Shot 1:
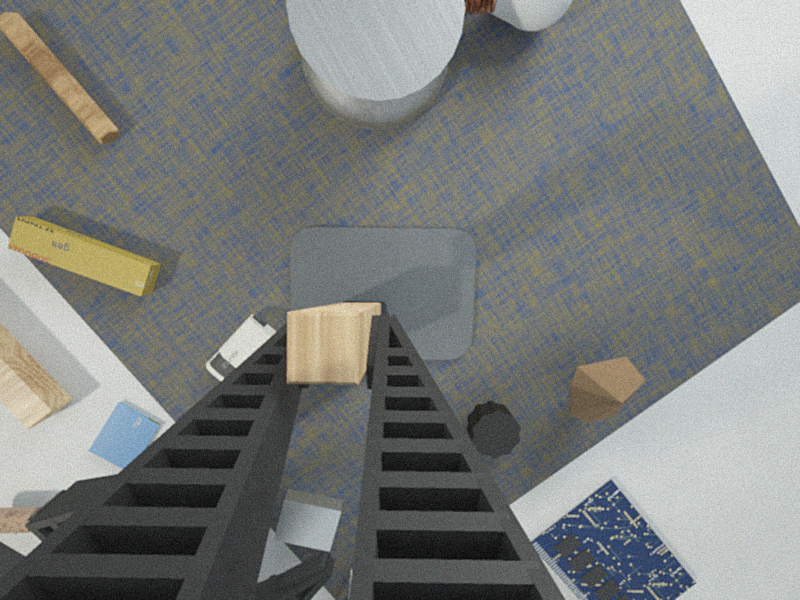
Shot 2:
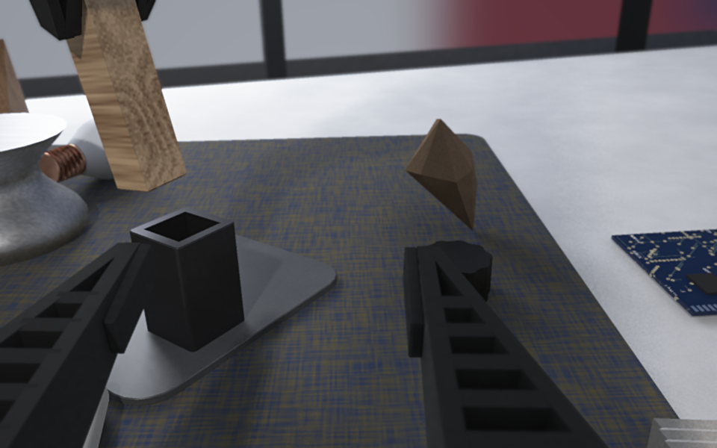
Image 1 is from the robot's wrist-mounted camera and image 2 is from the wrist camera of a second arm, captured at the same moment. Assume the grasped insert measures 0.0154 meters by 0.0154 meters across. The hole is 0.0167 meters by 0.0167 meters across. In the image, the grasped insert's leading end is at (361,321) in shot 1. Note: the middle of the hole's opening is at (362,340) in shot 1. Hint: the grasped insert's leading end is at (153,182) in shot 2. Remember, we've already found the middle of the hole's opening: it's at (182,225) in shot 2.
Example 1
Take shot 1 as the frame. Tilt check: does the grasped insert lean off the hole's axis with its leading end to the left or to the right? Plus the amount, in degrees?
Right, 4 deg
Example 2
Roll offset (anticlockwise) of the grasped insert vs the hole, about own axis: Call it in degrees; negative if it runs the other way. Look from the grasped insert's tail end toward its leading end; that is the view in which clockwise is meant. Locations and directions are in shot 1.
0
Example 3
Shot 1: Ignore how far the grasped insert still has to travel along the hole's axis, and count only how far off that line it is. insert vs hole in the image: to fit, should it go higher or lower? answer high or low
low
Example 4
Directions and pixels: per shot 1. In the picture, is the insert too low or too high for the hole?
It's too high in the picture.
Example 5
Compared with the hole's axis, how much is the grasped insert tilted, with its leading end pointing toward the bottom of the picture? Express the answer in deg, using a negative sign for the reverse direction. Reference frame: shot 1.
8
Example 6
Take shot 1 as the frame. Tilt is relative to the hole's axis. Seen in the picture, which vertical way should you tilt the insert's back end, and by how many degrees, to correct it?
Down, 8°
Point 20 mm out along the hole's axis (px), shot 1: (361,352)
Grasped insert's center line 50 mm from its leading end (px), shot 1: (346,332)
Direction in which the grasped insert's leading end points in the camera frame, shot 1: [0.01, -0.02, 1.00]
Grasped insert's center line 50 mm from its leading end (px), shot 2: (99,18)
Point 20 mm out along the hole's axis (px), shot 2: (173,165)
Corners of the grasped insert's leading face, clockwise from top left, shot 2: (121,189), (157,173), (184,175), (148,192)
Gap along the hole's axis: 12.3 mm
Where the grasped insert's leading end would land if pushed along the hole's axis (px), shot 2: (158,218)
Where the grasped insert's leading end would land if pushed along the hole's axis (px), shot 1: (362,315)
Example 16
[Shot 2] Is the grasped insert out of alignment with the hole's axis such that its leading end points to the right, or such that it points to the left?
Right
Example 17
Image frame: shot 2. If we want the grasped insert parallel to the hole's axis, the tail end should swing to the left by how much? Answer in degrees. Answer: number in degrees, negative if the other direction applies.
-8
